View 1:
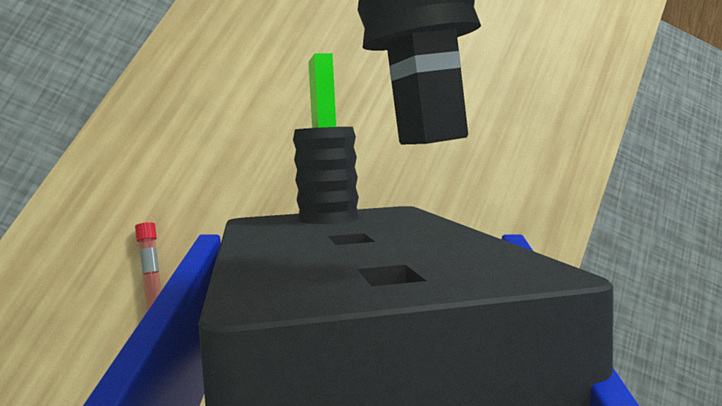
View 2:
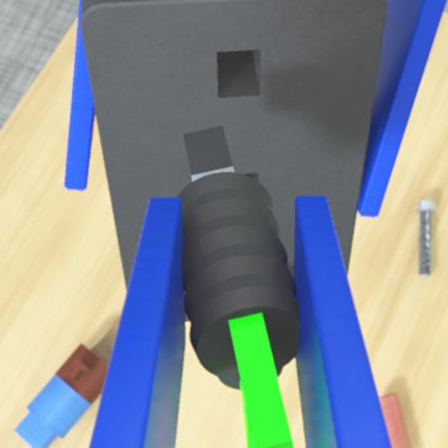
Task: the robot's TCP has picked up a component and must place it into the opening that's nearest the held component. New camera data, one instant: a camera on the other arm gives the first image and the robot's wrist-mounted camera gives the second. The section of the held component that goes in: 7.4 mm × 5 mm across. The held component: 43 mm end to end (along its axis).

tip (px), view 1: (432, 141)
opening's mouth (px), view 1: (389, 274)
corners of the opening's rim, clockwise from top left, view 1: (356, 269), (405, 264), (427, 281), (371, 286)
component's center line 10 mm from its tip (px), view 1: (421, 49)
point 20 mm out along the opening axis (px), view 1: (382, 95)
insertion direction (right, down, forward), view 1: [0.05, 0.99, 0.11]
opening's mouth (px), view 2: (238, 74)
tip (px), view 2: (206, 149)
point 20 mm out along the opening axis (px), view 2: (253, 178)
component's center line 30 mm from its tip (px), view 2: (252, 353)
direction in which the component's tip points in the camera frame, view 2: [-0.20, -0.70, 0.69]
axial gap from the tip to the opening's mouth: 15 mm
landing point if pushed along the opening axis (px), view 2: (200, 74)
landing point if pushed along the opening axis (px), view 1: (436, 271)
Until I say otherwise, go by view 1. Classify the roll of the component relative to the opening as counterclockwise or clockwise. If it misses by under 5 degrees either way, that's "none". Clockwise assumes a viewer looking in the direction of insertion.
counterclockwise
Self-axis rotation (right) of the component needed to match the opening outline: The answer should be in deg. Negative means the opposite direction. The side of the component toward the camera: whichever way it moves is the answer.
-6
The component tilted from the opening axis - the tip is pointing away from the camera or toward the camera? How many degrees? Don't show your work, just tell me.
away, 2 degrees
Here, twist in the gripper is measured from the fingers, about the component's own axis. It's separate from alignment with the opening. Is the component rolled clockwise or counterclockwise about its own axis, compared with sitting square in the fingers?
counterclockwise
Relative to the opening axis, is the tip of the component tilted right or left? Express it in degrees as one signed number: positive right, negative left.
+5
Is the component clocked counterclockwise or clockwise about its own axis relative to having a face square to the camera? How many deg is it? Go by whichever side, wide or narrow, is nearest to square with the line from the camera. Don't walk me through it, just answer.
counterclockwise, 25 degrees
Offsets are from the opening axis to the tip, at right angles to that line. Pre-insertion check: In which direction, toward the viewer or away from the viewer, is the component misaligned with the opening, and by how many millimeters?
Away from the viewer, 1 mm
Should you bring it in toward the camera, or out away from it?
In toward the camera
